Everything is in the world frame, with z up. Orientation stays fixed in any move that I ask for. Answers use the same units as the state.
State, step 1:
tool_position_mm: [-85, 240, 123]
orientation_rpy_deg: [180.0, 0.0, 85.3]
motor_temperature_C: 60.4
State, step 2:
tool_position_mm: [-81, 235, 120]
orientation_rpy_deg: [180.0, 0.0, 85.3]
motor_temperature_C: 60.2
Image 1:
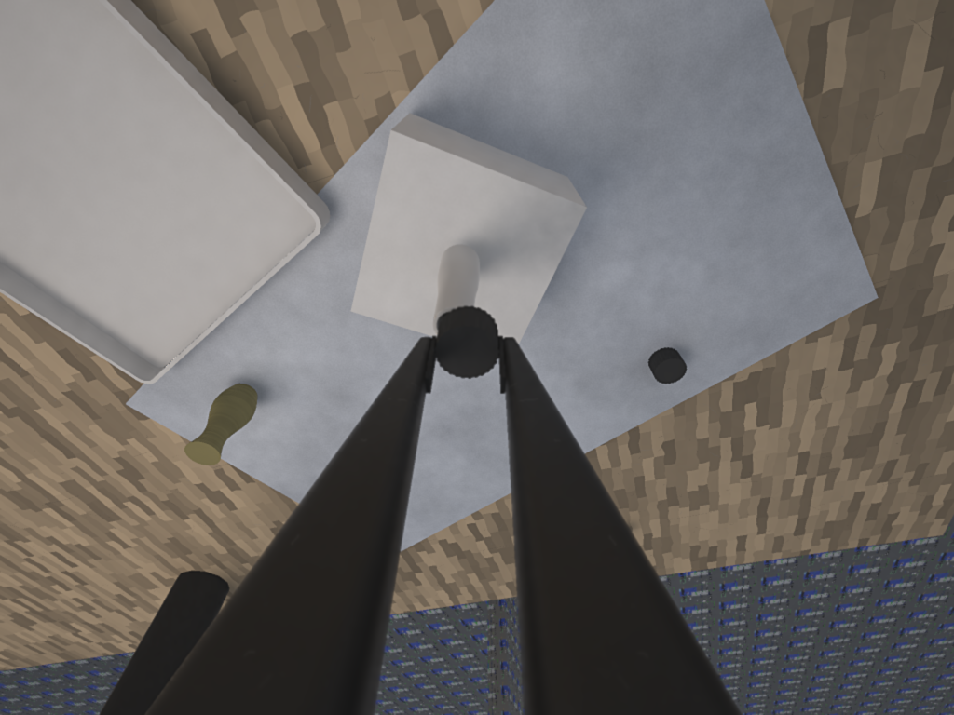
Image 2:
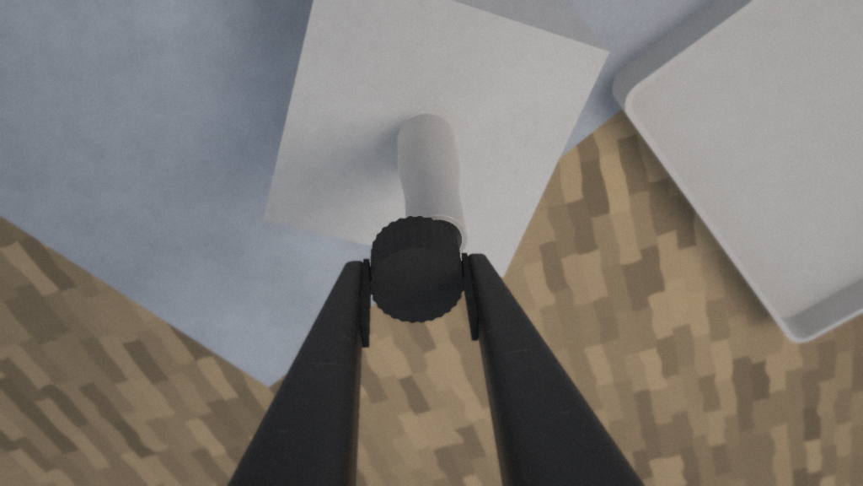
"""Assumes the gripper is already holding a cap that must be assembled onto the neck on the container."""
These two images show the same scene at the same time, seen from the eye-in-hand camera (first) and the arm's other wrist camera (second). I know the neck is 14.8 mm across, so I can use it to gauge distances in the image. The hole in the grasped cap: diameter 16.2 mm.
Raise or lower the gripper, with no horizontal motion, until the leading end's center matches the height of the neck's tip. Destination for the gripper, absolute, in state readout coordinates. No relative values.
[-81, 235, 115]

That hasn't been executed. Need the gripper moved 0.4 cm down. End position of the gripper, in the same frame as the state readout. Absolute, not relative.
[-81, 235, 116]
